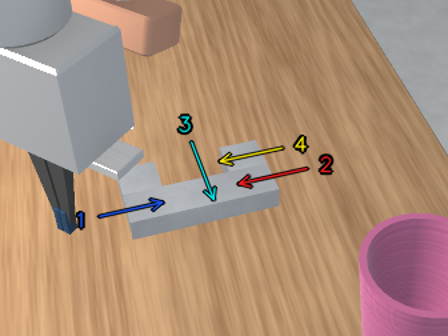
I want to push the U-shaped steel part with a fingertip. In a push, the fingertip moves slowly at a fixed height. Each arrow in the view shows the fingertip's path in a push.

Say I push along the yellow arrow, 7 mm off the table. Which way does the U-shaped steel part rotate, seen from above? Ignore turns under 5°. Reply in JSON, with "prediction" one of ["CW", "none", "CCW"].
{"prediction": "CCW"}
